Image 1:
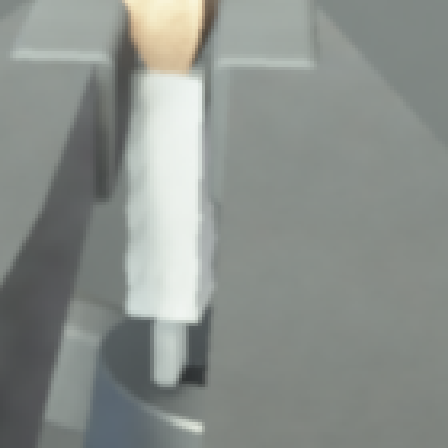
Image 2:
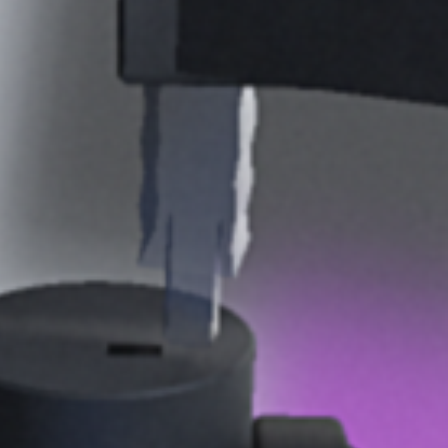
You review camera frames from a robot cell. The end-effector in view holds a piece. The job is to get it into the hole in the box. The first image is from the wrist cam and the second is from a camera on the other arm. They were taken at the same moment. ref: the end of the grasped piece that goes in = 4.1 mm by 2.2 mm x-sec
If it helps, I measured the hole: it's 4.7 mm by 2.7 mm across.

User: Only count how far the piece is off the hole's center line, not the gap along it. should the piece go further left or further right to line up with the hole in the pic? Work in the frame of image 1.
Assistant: further right

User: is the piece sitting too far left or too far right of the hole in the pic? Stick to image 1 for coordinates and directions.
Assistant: too far left

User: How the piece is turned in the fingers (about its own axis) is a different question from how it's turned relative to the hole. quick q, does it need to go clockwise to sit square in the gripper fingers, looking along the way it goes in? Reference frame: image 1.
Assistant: no

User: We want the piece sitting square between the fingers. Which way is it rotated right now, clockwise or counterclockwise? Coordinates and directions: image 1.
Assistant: Right now it's rotated clockwise, by 10.4°.

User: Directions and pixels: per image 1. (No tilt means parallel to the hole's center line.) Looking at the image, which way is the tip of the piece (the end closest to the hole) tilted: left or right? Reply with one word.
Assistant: right

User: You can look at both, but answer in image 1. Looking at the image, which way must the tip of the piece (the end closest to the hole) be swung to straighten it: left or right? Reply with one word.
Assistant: left

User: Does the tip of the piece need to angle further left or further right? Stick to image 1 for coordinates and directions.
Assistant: Further left

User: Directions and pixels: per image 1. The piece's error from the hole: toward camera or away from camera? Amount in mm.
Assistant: Toward camera, 5 mm.

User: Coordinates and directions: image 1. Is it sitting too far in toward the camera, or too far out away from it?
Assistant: Too far in toward the camera

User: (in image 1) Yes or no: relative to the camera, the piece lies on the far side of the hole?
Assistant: No

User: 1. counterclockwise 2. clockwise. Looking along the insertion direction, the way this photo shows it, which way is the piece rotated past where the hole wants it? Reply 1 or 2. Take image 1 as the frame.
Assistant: 2

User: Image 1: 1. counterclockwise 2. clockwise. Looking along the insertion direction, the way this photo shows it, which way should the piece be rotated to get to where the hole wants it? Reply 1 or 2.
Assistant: 1

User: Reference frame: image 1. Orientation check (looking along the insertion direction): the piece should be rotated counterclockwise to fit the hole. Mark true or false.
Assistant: True
